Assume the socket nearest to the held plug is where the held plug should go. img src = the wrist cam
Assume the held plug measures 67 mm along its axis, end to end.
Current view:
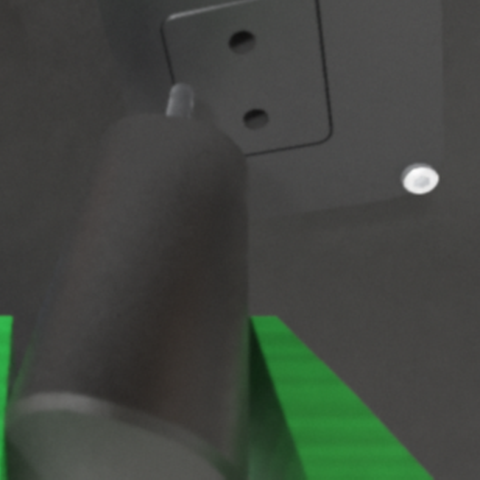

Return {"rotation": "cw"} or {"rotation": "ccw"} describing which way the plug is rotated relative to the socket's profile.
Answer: {"rotation": "cw"}

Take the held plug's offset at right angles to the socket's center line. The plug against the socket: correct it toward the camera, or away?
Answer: toward the camera

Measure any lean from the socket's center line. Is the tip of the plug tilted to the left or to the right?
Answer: The tip is tilted to the right.

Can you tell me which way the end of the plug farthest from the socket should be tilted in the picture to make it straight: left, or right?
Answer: Right

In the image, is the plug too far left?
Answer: Yes
